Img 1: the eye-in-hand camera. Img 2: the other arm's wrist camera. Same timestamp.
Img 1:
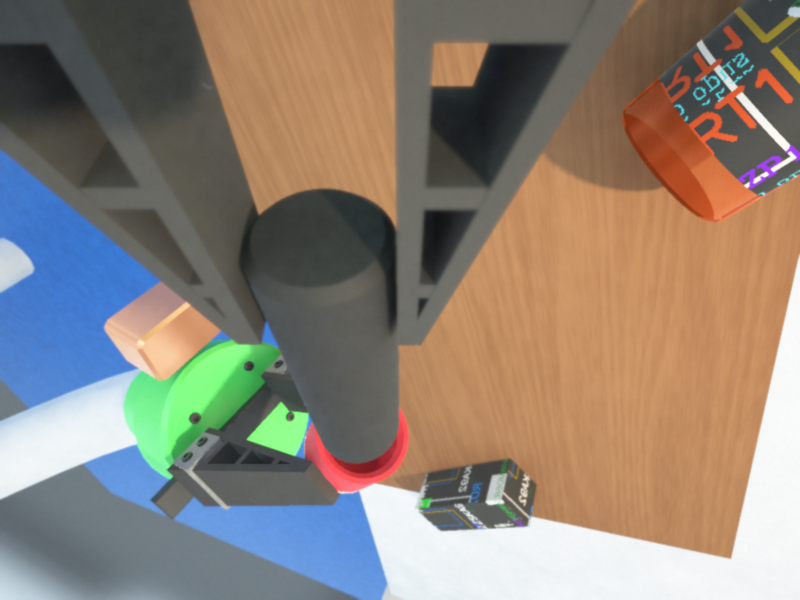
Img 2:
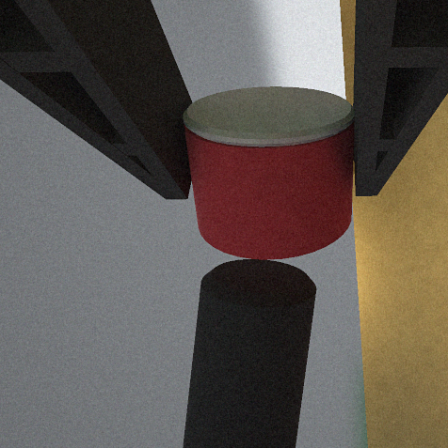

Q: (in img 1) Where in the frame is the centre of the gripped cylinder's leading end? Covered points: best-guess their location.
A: [359, 423]
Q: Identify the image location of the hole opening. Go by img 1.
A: [363, 432]
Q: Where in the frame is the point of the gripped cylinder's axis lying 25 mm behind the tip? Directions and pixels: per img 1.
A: [352, 391]
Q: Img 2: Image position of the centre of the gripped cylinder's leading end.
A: [261, 274]
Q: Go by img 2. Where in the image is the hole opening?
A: [276, 213]
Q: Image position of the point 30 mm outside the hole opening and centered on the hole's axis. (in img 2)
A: [282, 318]
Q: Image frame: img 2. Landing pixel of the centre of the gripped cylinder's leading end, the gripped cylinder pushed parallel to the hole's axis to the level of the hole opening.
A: [257, 223]
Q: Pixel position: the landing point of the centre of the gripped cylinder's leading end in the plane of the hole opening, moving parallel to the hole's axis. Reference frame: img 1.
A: [348, 433]
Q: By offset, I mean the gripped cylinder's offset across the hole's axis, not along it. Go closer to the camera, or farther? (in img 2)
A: Farther.
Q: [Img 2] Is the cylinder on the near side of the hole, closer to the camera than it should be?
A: Yes
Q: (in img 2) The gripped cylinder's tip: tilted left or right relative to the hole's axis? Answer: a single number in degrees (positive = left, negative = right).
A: -10
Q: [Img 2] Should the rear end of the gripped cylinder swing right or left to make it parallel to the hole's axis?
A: right
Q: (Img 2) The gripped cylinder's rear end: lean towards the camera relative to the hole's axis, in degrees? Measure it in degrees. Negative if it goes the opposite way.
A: +18
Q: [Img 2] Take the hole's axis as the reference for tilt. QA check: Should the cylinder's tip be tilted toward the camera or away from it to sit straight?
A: The tip should be tilted 18° toward the camera.
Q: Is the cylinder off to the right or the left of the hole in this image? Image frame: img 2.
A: The left
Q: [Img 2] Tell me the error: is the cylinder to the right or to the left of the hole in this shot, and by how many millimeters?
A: To the left, 4.1 millimeters
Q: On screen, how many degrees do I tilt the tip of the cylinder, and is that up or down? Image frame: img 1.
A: 5°, up
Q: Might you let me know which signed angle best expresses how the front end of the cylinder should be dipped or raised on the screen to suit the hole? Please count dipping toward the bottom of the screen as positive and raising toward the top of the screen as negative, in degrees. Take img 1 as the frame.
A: -5°
